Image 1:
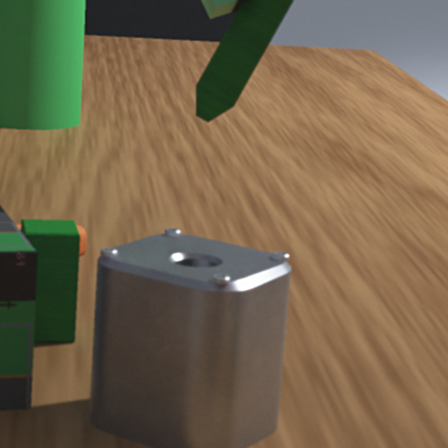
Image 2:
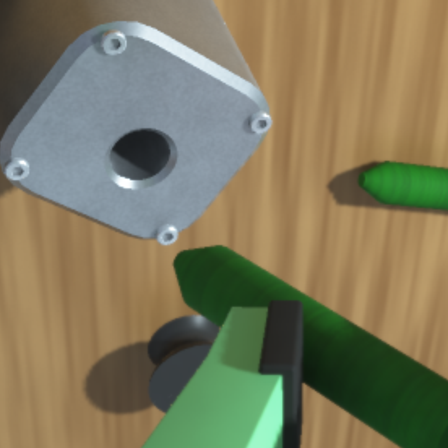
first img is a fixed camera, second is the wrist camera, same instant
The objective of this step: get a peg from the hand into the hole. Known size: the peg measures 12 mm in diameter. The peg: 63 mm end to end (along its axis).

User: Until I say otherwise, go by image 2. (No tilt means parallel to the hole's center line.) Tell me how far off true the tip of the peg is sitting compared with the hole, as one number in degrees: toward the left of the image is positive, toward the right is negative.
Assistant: 27°

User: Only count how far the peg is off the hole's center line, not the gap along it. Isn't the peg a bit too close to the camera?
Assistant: Yes
